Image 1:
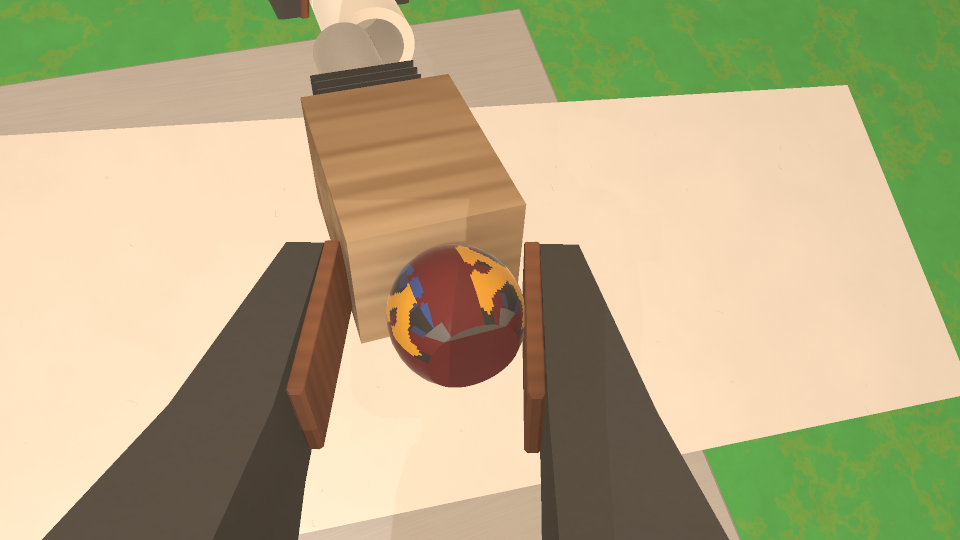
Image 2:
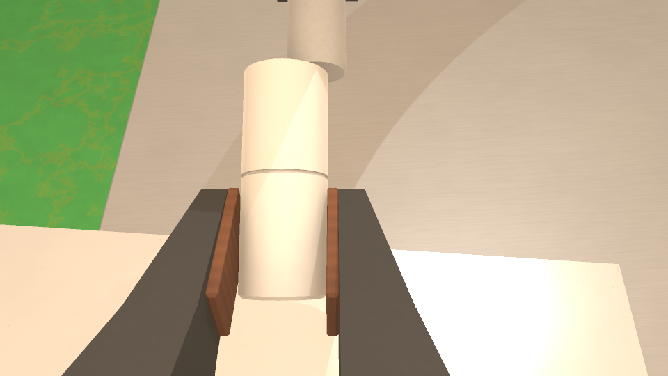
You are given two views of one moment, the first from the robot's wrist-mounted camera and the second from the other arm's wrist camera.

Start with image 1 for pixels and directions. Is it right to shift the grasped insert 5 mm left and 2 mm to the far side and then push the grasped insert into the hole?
No. That move goes the wrong way. Shift the grasped insert 5 mm right and 2 mm to the far side. Then slide it straight in.
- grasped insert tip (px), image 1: (343, 49)
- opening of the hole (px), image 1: (373, 48)
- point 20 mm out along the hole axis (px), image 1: (400, 102)
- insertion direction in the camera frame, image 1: [-0.33, -0.68, 0.65]
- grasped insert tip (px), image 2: (316, 73)
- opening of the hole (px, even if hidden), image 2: (286, 75)
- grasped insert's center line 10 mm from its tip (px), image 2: (316, 25)
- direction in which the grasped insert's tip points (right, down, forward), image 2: [0.00, 0.99, -0.16]
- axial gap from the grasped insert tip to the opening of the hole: 0 mm
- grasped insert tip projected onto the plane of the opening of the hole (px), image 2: (316, 74)
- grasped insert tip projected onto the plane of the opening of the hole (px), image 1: (342, 49)
